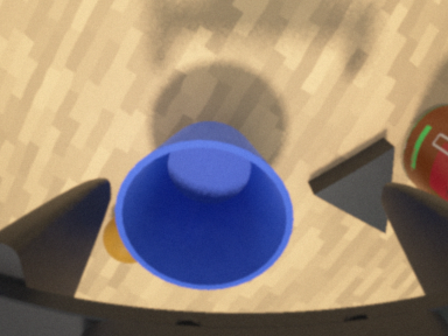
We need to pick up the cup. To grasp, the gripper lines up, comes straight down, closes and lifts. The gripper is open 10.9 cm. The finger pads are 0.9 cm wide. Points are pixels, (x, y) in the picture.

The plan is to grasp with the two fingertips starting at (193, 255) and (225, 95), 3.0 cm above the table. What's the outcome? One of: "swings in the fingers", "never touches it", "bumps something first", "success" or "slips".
success
